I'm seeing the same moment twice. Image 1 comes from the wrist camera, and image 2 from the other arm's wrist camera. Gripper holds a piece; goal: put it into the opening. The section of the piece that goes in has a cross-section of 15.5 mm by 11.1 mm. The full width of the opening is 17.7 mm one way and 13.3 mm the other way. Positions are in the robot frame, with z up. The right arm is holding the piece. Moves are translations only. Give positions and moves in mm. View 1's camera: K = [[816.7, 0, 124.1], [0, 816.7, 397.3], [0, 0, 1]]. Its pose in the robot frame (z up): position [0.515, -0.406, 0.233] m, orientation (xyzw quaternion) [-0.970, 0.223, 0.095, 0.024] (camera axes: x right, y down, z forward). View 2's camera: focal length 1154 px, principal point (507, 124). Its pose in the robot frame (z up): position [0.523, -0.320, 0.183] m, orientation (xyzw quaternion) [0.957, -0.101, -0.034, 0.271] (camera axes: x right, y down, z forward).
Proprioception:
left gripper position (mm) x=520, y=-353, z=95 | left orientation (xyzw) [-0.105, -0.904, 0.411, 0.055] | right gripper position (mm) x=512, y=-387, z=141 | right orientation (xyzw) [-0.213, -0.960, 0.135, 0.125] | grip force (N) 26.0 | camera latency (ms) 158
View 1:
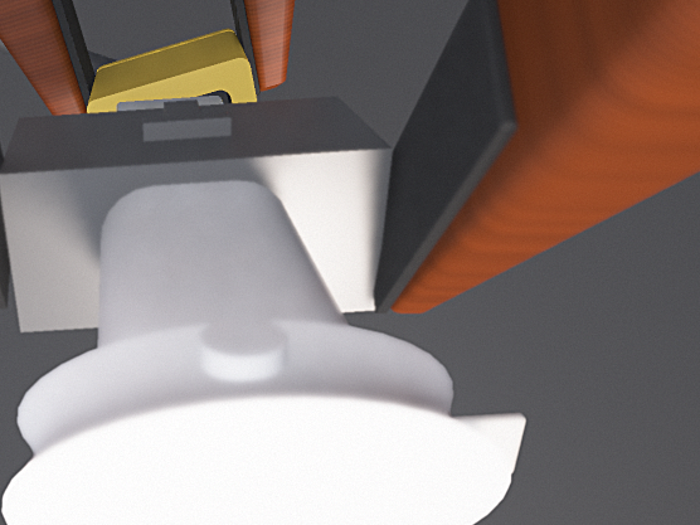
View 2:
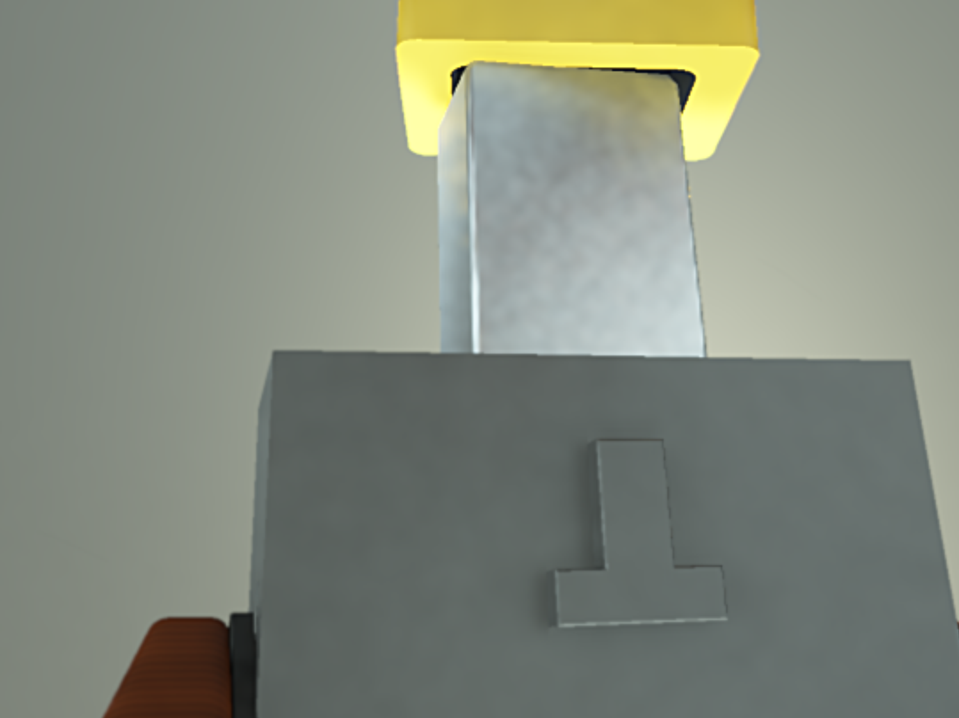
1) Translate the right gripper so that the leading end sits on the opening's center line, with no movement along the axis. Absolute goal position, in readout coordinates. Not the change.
x=513, y=-389, z=140
